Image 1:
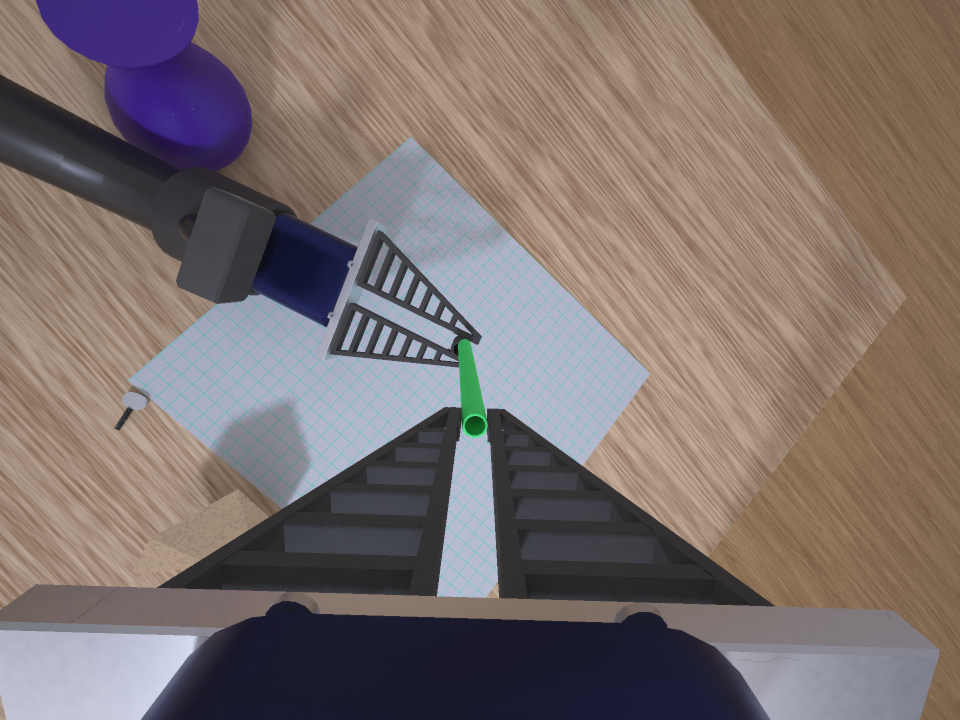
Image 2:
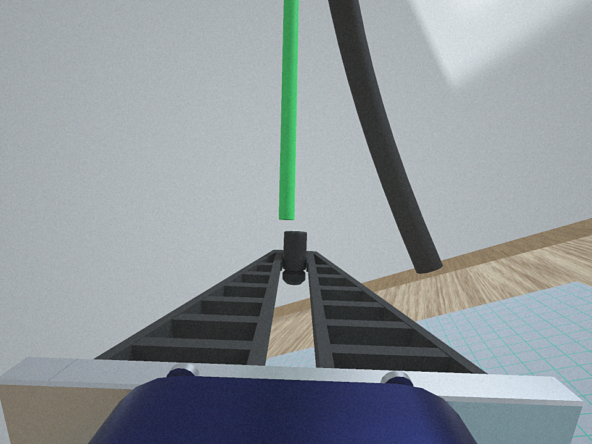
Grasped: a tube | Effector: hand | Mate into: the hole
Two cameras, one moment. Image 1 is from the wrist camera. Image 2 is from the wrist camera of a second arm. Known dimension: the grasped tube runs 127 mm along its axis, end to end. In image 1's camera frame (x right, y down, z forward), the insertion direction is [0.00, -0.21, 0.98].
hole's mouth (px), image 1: (459, 349)
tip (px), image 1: (464, 345)
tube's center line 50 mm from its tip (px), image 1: (467, 365)
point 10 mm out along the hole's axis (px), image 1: (458, 353)
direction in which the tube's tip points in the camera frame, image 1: [-0.06, -0.21, 0.98]
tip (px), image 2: (286, 219)
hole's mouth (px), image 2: (295, 231)
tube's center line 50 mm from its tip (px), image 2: (288, 114)
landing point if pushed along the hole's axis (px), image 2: (286, 231)
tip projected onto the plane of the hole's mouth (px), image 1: (464, 344)

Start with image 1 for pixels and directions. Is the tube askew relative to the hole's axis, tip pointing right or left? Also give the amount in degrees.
left, 3°

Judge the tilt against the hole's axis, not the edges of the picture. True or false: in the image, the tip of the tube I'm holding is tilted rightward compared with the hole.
False

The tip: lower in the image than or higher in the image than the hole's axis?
higher

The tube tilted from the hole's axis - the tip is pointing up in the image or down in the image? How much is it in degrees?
0°

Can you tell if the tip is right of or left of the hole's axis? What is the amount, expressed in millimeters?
right, 3.1 mm

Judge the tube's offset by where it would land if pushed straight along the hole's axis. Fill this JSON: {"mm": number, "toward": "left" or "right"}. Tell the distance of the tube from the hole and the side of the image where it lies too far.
{"mm": 3.1, "toward": "right"}

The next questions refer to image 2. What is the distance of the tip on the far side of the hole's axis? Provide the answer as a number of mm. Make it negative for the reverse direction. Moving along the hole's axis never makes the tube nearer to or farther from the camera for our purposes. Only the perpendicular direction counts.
1.5

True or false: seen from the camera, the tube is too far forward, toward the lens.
False
